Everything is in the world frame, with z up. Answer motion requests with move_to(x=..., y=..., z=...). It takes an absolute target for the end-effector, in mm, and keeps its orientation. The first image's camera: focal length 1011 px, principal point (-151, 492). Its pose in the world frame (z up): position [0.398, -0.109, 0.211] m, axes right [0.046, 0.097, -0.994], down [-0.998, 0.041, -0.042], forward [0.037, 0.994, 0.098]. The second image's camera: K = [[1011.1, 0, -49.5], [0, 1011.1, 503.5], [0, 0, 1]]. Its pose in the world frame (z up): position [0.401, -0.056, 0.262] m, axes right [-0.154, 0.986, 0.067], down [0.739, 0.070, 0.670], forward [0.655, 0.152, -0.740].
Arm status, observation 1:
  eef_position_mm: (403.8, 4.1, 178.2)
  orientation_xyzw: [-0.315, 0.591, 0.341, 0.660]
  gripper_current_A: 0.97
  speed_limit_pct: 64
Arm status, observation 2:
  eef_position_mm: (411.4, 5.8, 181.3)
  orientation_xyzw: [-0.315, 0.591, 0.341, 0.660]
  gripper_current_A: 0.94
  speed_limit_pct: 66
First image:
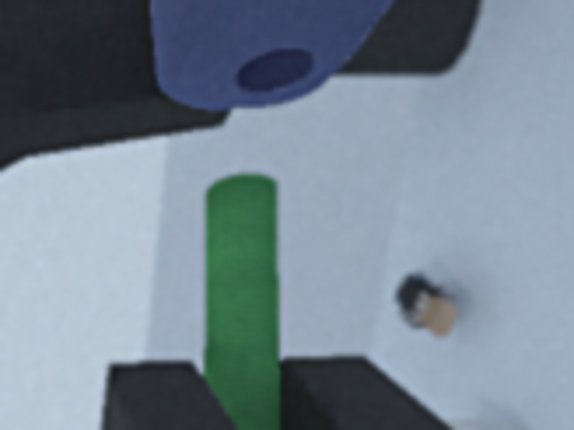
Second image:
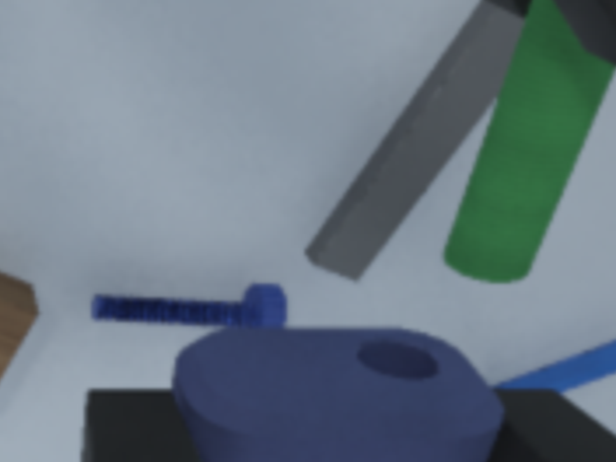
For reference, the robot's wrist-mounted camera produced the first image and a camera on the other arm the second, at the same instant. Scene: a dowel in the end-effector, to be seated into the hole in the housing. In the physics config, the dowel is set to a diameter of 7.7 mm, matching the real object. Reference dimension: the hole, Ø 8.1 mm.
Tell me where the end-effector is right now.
(411.4, 5.8, 181.3)

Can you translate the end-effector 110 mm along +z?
move_to(x=411.4, y=5.8, z=291.3)
